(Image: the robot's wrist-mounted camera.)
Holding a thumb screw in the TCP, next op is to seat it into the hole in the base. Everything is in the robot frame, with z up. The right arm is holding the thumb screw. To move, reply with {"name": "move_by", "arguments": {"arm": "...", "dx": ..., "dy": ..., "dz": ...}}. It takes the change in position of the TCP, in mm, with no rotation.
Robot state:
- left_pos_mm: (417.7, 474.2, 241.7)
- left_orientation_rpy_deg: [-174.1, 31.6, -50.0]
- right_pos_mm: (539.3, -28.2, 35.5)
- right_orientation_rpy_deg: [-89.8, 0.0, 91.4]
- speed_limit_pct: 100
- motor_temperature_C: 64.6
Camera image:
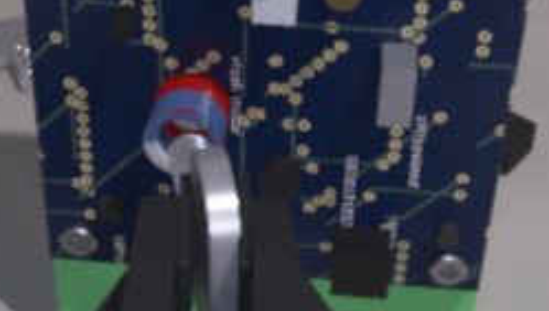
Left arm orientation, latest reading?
[-174.1, 31.6, -50.0]
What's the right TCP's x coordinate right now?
539.3
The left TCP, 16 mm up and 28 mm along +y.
{"name": "move_by", "arguments": {"arm": "left", "dx": 0.0, "dy": 28.0, "dz": 16.0}}
